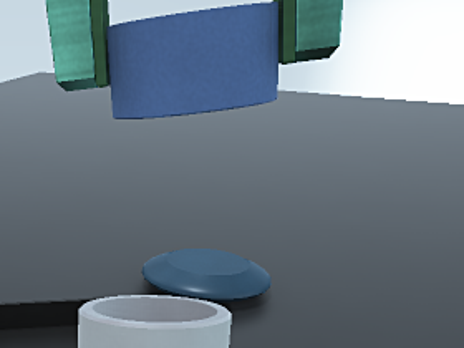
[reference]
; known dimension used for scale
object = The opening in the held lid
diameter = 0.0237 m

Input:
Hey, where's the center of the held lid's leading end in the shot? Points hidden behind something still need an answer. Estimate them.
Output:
[193, 108]
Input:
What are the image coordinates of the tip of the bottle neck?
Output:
[154, 308]
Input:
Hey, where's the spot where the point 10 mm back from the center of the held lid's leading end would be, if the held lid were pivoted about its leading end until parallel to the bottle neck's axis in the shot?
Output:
[197, 44]
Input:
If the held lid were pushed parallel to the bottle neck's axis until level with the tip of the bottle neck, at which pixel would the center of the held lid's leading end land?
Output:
[182, 278]
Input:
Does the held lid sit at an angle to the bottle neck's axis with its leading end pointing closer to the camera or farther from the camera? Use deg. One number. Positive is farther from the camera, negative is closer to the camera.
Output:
5
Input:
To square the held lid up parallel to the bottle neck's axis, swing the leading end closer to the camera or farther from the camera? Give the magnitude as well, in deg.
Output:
Closer, 5 degrees
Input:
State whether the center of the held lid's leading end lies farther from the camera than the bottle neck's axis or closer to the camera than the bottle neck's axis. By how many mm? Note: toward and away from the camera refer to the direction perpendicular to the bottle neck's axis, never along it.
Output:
Farther, 28 mm
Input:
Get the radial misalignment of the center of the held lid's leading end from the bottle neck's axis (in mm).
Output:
28 mm
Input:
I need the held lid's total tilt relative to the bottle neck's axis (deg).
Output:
8 degrees
